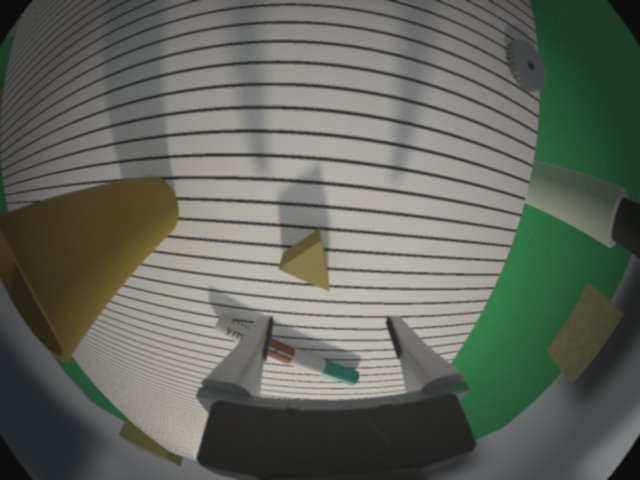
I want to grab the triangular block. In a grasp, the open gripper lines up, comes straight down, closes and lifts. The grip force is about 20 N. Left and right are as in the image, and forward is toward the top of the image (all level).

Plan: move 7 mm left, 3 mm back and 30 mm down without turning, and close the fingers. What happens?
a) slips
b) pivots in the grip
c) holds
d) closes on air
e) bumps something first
d

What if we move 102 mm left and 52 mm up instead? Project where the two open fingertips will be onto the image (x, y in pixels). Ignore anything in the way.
(96, 357) and (183, 389)

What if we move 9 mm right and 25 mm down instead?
(292, 293) and (389, 292)

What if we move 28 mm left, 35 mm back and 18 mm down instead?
(245, 335) and (334, 339)

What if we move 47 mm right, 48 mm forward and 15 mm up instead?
(372, 257) and (492, 256)
